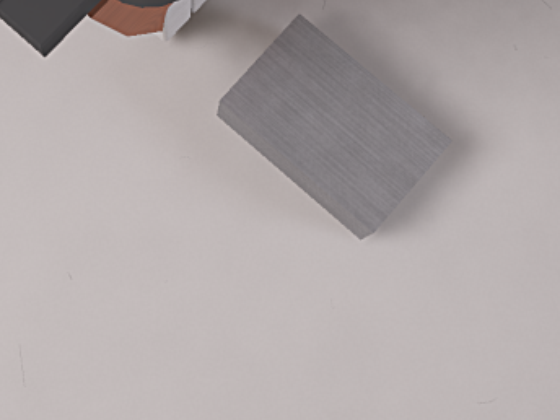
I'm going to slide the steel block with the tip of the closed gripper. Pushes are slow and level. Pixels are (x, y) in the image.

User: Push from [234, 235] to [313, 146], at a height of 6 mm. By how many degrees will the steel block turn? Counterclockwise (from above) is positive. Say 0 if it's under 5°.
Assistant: 0
